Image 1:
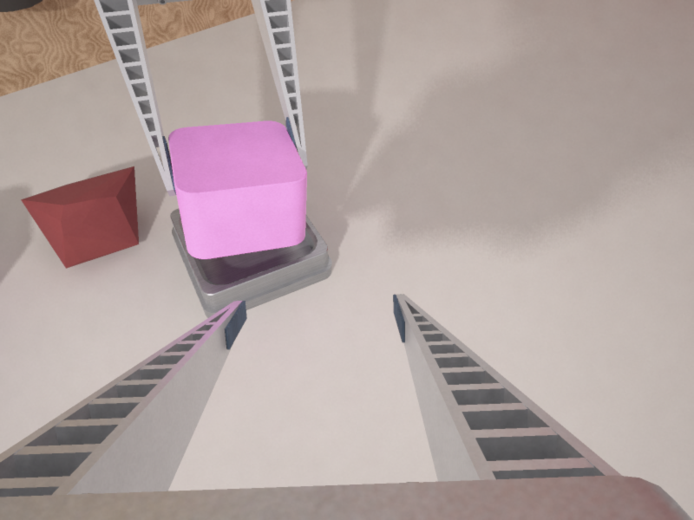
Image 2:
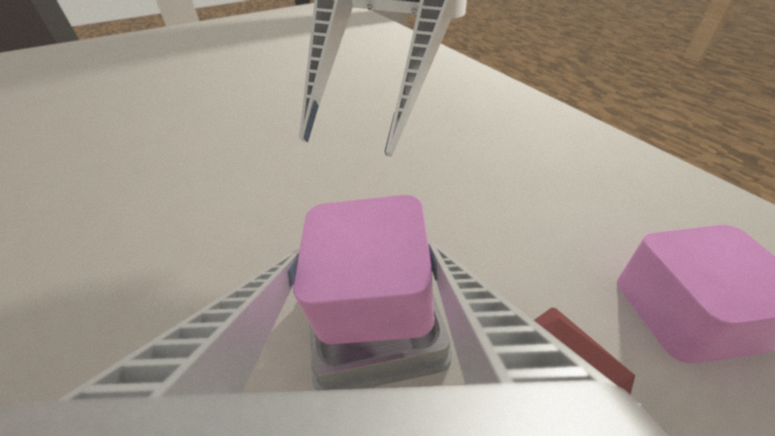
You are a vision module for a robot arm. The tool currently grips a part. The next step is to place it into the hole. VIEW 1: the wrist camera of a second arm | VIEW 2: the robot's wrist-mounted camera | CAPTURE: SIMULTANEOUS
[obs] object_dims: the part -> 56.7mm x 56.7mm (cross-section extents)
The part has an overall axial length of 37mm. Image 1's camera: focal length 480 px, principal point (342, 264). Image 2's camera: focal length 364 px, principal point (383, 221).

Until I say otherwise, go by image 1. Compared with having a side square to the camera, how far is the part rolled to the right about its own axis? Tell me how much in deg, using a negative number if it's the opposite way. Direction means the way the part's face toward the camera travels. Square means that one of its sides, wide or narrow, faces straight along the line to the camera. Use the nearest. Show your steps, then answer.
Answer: Across its bottom, its midline runs from (183, 224) to (295, 209)
Square to the camera, that would run from (183, 220) to (296, 213)
So it's rolled about 7° to the right
Answer: 7

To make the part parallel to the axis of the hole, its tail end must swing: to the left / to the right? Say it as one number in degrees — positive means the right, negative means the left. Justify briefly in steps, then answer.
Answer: Bottom at (241, 216)
30 mm back along its center line: (236, 166)
If it were straight, that would be at (232, 169)
The difference has a component of 5.1 px to the right
At about 2.18 px/mm, that's 5.1 / 2.18 = 2.3 mm
Its tail end leans asin(2.3 / 30) = 4° that way, so its bottom points to the left
Answer: -4

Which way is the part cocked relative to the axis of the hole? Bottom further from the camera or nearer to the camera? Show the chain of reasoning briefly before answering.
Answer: If it were straight, the part would be seen about 48° from end-on
It's seen about 52° from end-on
Its tail end leans 52 - 48 = 4° further from the camera, so its bottom points nearer to the camera
Answer: nearer

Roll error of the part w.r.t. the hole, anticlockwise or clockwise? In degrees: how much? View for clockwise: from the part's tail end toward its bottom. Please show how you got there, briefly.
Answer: Across its bottom, its midline runs from (183, 224) to (295, 209)
Matched to the hole, that would run from (185, 230) to (292, 204)
So it's rolled about 10° clockwise
Answer: clockwise, 10°

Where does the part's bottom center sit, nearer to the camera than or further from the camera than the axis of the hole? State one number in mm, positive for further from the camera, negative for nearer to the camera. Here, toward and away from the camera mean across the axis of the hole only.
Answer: -1.2

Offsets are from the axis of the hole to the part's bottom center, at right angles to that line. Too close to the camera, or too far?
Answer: Too close.
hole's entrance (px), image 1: (247, 230)
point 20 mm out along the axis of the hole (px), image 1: (241, 201)
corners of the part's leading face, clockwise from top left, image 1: (178, 191), (282, 179), (309, 244), (189, 262)
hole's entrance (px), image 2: (372, 303)
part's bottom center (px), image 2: (374, 288)
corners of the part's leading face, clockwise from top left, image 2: (324, 250), (424, 240), (436, 336), (314, 346)
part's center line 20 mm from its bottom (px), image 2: (368, 265)
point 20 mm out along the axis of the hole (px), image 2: (369, 279)
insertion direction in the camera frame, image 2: [0.04, 0.73, 0.68]
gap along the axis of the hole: 11.3 mm
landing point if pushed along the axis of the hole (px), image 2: (375, 301)
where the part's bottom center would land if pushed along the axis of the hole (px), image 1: (244, 232)
